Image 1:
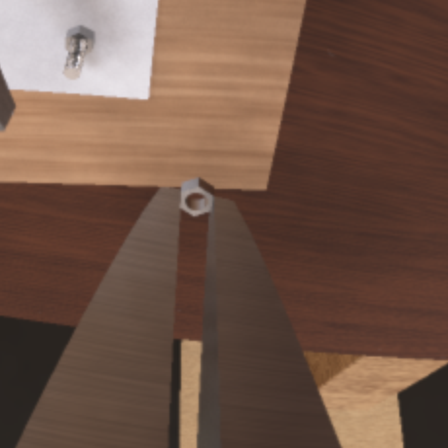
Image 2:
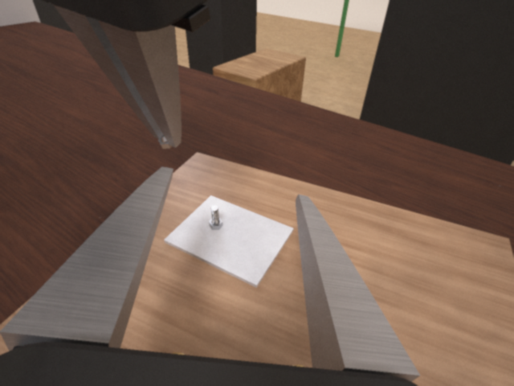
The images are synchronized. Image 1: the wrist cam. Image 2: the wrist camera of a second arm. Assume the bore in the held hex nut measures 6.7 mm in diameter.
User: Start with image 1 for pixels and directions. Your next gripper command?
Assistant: Tilt the held hex nut's back end 4° to the right and 16° away from the viewer, pivoting on its leading end. Move the held hex nut 44.2 mm to the left and 3.1 mm toward the viewer. Then guide it straight on.
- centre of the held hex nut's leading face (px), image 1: [196, 191]
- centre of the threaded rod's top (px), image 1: [71, 73]
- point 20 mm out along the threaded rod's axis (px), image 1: [61, 117]
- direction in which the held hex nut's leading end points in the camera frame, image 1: [-0.01, -0.63, 0.77]
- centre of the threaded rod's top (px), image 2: [214, 207]
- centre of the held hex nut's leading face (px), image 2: [167, 144]
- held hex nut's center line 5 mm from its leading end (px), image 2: [165, 139]
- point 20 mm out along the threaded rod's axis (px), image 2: [212, 187]
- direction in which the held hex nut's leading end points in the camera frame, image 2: [0.07, 0.57, 0.82]
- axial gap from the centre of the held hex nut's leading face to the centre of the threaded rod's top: 40.7 mm
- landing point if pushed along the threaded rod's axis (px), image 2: [174, 186]
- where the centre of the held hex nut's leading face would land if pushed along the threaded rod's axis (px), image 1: [199, 95]
